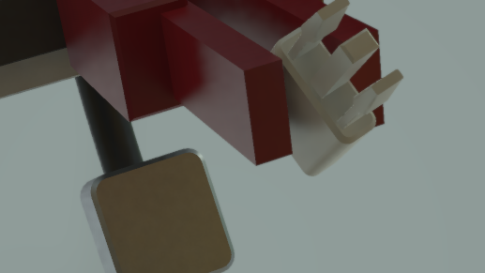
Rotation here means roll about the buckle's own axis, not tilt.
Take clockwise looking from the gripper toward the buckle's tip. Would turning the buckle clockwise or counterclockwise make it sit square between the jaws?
counterclockwise
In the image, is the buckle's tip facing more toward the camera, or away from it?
toward
